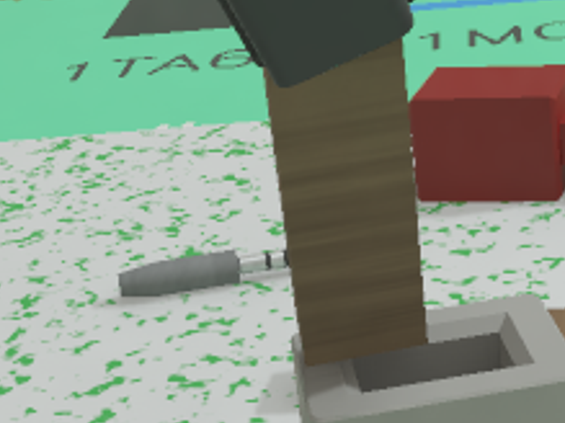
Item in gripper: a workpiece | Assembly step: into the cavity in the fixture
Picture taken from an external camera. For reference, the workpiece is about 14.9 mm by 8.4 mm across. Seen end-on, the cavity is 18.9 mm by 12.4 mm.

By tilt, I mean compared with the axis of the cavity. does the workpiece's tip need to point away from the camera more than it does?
no

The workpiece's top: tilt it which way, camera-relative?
Away from the camera.

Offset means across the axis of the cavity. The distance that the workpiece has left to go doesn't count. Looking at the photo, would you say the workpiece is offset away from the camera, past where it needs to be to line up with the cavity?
Yes

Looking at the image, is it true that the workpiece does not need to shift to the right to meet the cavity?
No
